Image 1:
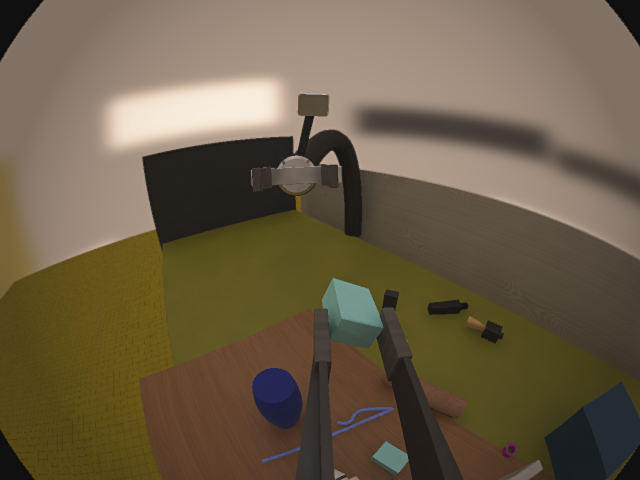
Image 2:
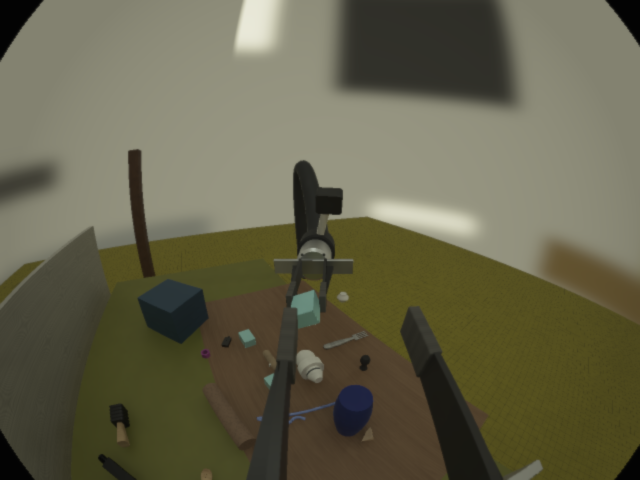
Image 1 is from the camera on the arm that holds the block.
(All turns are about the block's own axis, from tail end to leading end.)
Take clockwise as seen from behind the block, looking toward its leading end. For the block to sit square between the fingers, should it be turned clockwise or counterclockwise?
counterclockwise

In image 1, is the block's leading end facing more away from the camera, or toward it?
away

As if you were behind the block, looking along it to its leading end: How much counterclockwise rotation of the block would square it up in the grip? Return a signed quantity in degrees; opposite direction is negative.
20

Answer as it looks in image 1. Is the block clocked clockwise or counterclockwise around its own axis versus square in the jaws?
clockwise
